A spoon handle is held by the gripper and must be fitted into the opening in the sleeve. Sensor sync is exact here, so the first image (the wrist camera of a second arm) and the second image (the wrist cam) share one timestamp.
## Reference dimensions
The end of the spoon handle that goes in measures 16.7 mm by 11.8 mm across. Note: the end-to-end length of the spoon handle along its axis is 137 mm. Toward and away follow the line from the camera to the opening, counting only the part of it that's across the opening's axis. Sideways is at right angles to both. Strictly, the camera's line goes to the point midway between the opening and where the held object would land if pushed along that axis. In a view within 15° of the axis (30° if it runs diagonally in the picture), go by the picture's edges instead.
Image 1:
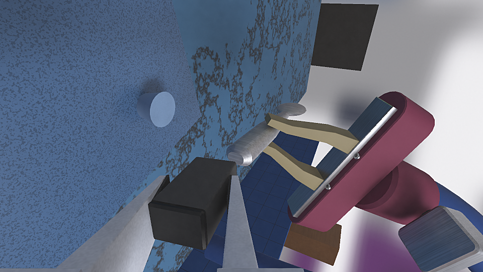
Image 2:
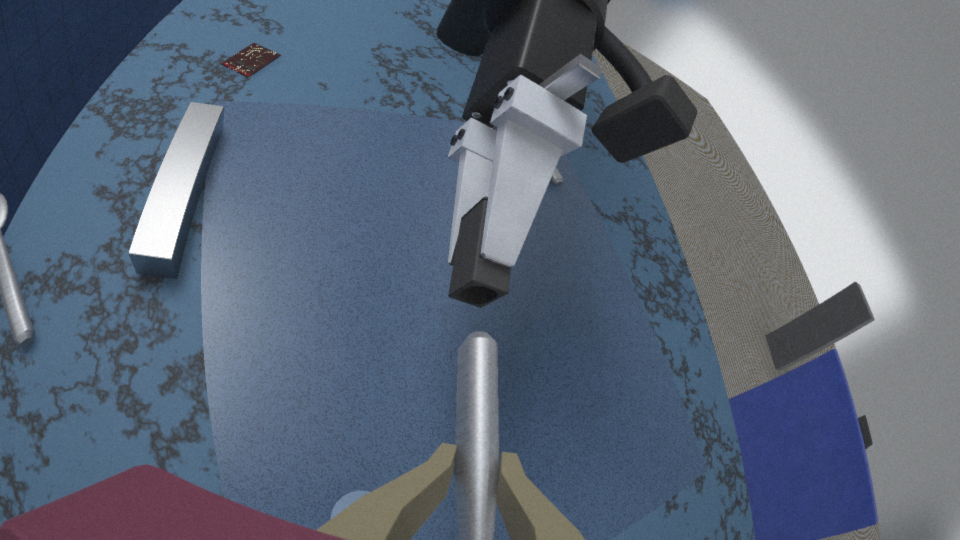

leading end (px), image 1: (235, 158)
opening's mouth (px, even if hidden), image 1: (216, 173)
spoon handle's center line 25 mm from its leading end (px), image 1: (253, 142)
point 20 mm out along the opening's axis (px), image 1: (228, 156)
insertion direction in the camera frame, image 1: [-0.26, 0.34, -0.90]
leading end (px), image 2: (477, 337)
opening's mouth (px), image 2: (477, 295)
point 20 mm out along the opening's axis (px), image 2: (470, 345)
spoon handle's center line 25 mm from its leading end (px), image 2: (477, 403)
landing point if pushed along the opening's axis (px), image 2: (483, 291)
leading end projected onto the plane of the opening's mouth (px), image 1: (224, 174)

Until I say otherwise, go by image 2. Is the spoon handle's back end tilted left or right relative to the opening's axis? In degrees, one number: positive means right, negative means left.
6

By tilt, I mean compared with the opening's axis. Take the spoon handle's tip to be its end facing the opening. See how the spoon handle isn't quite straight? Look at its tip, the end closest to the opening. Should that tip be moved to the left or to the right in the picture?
Right

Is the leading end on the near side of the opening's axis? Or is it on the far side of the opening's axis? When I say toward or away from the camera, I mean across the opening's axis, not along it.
near side

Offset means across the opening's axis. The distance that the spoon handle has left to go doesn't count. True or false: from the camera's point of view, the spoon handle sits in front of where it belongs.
True

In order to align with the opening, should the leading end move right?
no

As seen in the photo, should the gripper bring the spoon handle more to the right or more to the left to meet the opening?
It should bring it more to the left.

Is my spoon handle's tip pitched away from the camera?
Yes.

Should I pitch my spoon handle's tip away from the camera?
No.

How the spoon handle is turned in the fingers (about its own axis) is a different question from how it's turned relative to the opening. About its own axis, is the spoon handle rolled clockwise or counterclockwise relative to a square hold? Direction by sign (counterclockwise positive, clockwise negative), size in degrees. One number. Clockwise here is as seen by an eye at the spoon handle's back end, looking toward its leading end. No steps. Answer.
-24

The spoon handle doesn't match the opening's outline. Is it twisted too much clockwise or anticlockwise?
anticlockwise

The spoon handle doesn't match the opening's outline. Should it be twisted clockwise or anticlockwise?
clockwise

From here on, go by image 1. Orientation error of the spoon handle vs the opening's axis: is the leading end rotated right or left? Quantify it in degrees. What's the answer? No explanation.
left, 9°

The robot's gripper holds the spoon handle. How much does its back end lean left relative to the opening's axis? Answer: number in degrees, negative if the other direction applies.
-9
